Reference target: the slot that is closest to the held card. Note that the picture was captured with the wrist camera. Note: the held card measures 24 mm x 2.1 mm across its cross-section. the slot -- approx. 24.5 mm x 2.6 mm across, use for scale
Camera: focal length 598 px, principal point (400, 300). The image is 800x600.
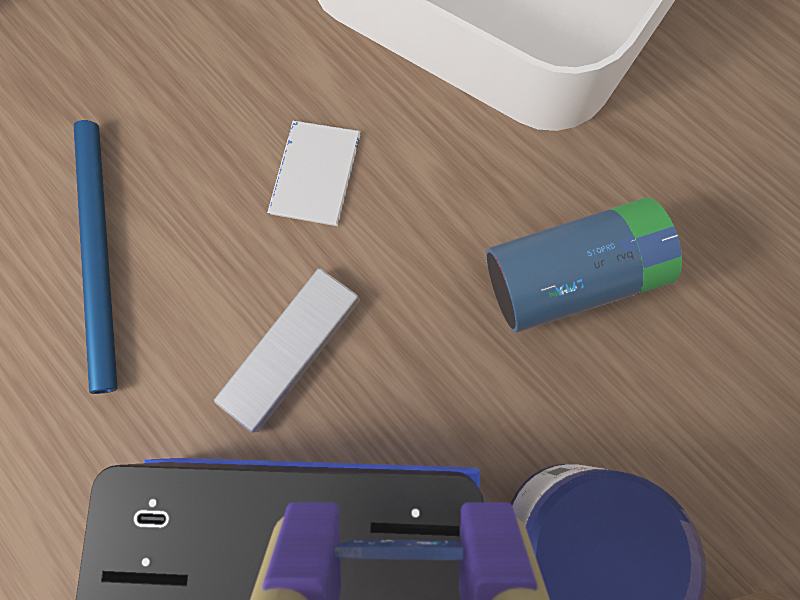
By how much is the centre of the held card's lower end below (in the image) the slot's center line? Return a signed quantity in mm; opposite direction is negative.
0
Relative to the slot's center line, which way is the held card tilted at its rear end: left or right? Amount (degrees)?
right, 1.9 deg
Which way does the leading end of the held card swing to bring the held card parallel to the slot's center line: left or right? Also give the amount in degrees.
right, 1.9 deg
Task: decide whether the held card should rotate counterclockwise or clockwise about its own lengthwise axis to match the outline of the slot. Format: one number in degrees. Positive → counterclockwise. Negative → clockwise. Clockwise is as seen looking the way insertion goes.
-1.5
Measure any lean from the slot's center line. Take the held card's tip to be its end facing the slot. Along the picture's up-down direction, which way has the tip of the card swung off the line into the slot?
Downward
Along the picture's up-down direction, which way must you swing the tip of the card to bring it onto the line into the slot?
Upward
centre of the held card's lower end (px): (404, 544)
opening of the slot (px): (415, 529)
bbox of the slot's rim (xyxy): [370, 522, 460, 536]
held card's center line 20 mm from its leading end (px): (400, 549)
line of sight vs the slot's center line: 8.0 deg
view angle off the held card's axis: 3.2 deg
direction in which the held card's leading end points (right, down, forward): [0.04, 0.34, 0.94]
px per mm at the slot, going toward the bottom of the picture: 3.9
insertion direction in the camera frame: [0.07, 0.23, 0.97]
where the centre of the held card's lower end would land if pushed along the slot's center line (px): (410, 529)
